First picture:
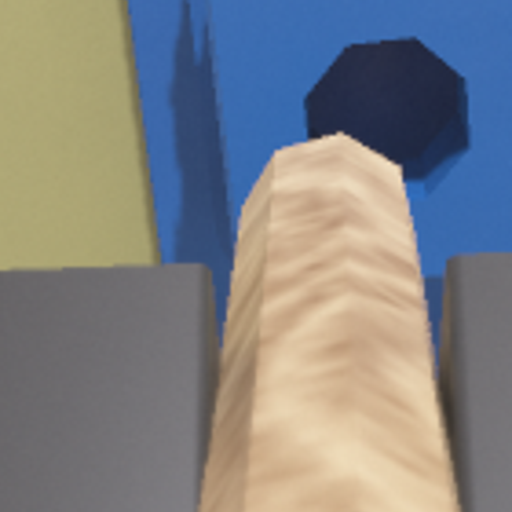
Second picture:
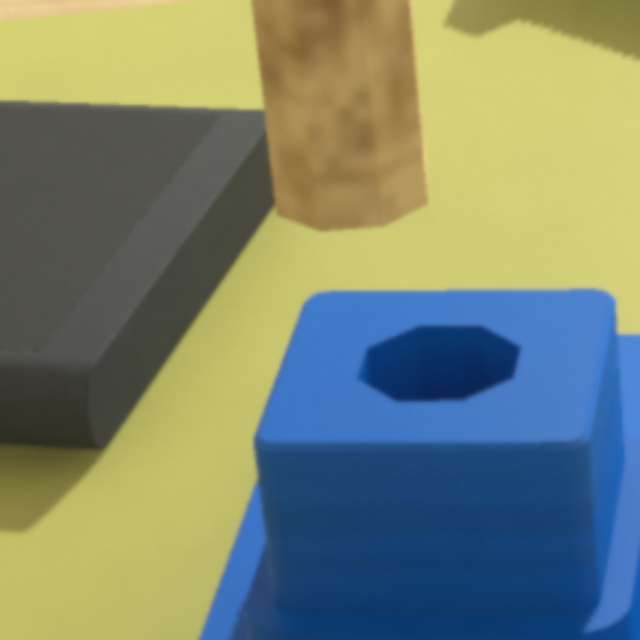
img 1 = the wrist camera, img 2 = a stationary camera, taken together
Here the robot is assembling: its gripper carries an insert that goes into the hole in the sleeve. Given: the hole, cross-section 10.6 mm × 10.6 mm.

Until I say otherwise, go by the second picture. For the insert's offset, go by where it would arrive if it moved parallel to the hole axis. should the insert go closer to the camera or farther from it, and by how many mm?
farther from the camera, 1.6 mm
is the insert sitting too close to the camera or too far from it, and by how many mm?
too close to the camera, 1.6 mm
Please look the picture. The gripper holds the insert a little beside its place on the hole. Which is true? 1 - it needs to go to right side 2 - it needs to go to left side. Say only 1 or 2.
1
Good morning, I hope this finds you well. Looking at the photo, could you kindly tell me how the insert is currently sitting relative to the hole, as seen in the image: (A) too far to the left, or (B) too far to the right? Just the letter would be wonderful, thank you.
A
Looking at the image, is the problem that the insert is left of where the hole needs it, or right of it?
It's left of it.
